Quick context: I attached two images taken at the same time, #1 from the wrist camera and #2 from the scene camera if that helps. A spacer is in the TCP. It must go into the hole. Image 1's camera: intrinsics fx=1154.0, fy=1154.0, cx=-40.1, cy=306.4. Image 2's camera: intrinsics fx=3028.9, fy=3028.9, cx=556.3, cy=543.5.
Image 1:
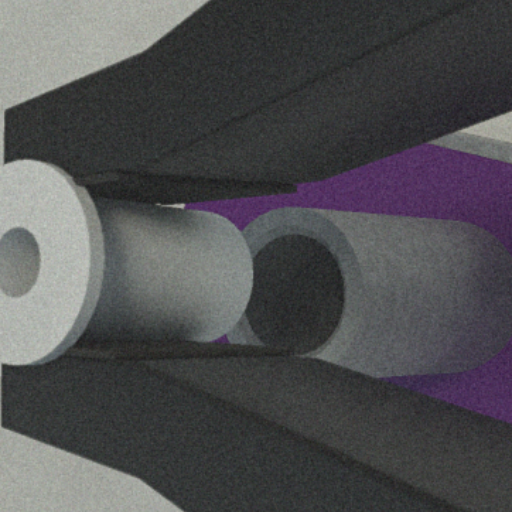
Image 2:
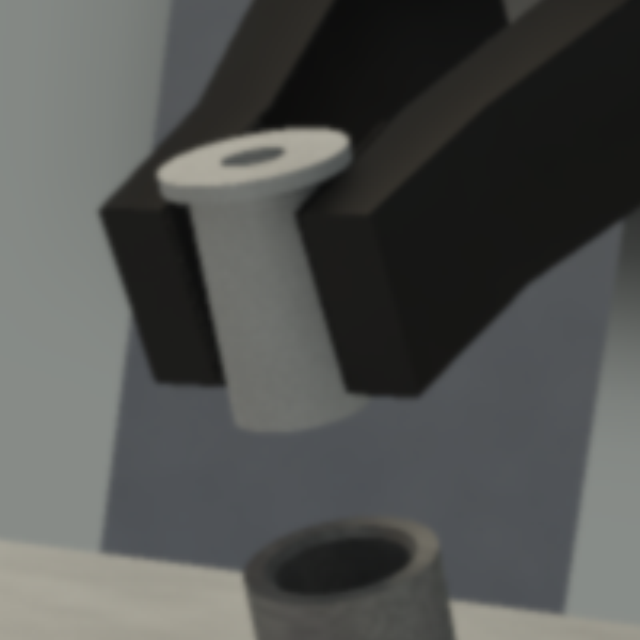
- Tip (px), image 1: [198, 277]
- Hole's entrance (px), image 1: [286, 294]
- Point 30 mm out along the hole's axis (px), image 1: [122, 293]
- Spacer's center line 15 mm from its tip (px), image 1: [112, 270]
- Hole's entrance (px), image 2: [340, 559]
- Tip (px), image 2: [303, 407]
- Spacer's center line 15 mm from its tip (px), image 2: [278, 282]
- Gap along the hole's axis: 19 mm
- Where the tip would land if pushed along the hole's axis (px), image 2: [331, 553]
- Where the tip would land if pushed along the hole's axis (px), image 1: [295, 279]

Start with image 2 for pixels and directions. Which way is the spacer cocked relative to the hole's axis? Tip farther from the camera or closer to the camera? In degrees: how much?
3.2° closer

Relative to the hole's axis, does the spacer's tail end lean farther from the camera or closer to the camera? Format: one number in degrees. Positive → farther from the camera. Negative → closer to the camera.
3.2

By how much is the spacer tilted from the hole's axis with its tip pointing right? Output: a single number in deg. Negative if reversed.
0.3

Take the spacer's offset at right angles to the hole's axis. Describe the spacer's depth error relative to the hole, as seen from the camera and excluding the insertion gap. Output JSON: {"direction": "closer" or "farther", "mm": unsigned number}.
{"direction": "farther", "mm": 2}

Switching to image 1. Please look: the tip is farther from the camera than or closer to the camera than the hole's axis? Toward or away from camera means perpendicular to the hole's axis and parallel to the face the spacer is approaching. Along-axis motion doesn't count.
Closer

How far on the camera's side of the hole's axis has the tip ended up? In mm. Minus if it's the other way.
1

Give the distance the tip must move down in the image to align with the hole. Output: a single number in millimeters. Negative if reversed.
2

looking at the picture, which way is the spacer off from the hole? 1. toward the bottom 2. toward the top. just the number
2
